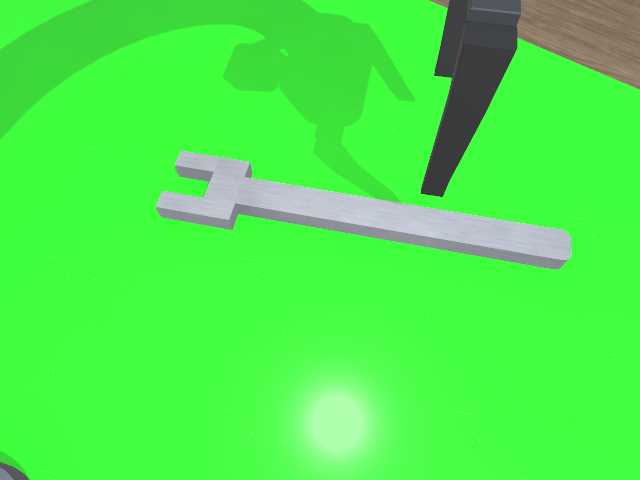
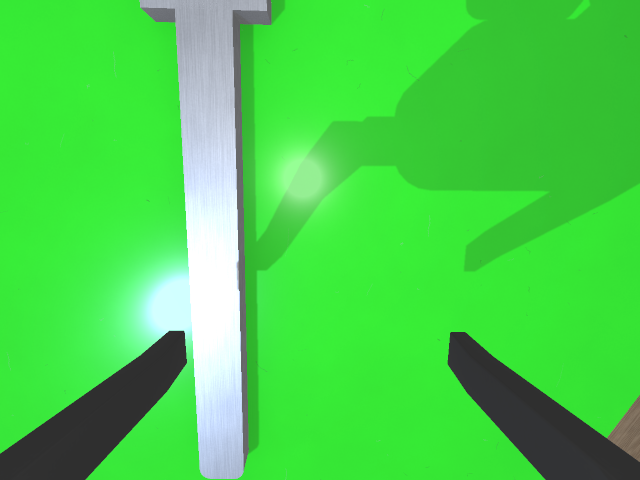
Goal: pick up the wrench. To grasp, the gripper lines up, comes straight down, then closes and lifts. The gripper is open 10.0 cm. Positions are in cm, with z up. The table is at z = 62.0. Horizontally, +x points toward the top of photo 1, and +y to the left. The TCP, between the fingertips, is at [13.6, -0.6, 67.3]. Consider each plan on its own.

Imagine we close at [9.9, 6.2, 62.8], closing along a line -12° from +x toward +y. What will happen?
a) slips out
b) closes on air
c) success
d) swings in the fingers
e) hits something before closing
c

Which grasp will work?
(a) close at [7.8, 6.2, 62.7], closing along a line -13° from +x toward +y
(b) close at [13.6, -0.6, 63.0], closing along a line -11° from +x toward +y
(a)
